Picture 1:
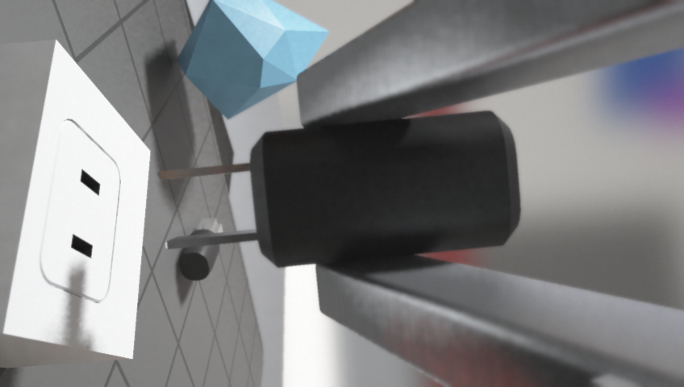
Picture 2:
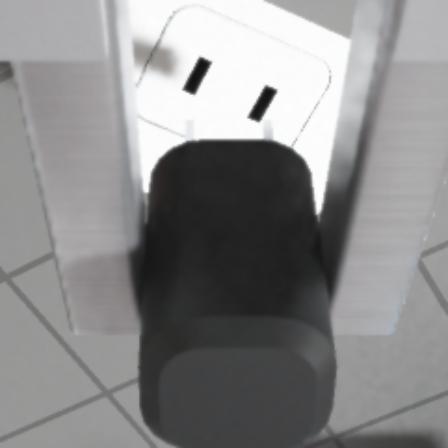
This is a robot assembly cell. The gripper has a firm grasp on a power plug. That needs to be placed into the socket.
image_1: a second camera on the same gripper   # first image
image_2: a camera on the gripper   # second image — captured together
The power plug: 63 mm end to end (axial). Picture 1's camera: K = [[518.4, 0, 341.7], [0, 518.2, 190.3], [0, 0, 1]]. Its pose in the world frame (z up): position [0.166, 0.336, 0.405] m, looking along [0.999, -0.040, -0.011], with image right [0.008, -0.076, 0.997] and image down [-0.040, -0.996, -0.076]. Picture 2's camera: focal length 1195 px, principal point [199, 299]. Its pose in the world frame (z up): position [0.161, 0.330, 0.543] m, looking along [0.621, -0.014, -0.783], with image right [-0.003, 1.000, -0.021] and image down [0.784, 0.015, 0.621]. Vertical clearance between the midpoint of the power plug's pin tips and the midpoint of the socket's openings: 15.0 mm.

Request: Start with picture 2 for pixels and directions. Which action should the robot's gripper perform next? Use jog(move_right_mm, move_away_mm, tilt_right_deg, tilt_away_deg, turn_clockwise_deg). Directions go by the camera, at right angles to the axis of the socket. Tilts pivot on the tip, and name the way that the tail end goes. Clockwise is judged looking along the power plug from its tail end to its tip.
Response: jog(0.3, 0.0, -1, -1, 25)

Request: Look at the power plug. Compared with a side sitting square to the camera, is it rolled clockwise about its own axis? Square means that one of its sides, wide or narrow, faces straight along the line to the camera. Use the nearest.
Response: yes
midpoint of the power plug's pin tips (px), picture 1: [166, 209]
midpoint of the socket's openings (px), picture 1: [86, 213]
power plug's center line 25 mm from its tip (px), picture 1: [300, 196]
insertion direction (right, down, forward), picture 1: [-1.00, 0.08, 0.01]
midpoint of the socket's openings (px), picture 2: [230, 90]
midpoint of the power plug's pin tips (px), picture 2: [228, 134]
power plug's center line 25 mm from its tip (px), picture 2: [231, 223]
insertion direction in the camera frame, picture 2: [0.02, -0.62, 0.78]
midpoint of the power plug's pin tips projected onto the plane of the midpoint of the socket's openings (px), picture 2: [228, 90]
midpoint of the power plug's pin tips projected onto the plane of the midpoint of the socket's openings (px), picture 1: [86, 215]
